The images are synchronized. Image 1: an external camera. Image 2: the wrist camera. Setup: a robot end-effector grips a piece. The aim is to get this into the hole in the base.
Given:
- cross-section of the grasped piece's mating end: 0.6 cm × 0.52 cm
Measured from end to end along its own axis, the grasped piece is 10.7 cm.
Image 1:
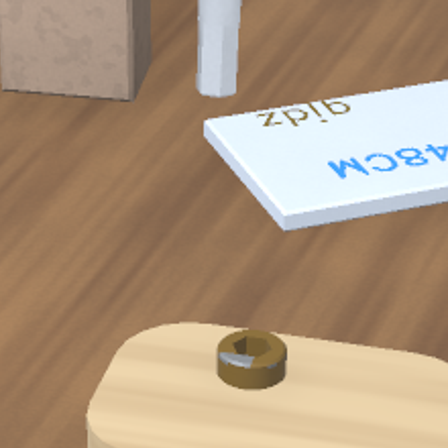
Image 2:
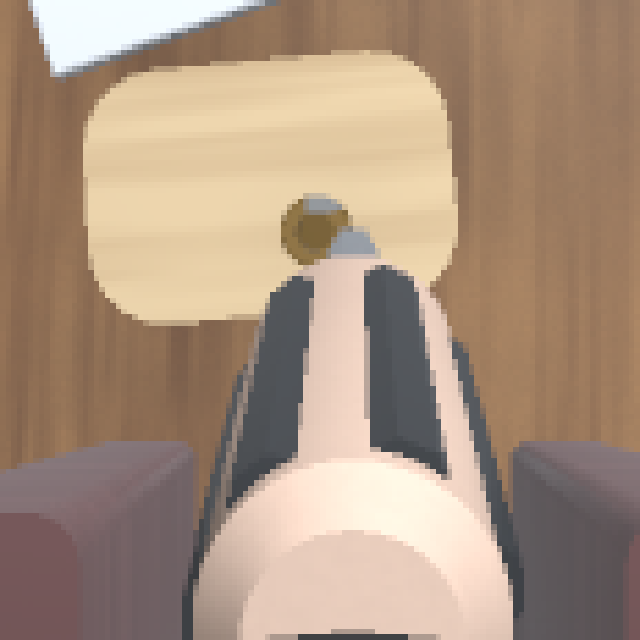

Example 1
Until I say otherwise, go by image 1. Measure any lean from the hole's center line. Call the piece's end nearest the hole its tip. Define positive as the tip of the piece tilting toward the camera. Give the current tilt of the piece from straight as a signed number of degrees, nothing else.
10

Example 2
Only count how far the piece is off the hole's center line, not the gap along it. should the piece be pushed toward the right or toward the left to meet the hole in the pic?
toward the right

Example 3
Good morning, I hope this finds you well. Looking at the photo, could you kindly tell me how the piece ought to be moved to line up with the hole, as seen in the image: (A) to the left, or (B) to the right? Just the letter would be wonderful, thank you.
B

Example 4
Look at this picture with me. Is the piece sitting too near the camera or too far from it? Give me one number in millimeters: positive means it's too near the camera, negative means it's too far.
-3 mm

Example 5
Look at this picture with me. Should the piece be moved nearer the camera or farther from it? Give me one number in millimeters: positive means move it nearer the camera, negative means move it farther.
+3 mm

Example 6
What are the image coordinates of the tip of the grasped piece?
(215, 92)

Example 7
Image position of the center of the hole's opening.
(252, 346)

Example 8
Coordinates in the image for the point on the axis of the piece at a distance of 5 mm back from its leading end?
(217, 57)

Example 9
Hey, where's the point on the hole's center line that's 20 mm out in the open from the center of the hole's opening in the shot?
(255, 229)

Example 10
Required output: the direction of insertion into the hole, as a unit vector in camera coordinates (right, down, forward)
[-0.01, 0.73, 0.68]

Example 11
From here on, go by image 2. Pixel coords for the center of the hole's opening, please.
(315, 231)

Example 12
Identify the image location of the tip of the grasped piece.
(352, 247)

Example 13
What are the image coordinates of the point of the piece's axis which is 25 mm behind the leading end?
(352, 295)

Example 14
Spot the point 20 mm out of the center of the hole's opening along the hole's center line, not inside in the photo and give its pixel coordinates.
(307, 234)

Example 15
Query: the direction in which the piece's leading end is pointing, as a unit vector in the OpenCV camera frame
[0.00, 0.00, 1.00]

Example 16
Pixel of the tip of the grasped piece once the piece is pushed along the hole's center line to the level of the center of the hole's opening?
(360, 240)

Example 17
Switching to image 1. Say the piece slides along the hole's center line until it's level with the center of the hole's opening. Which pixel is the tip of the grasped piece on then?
(212, 334)
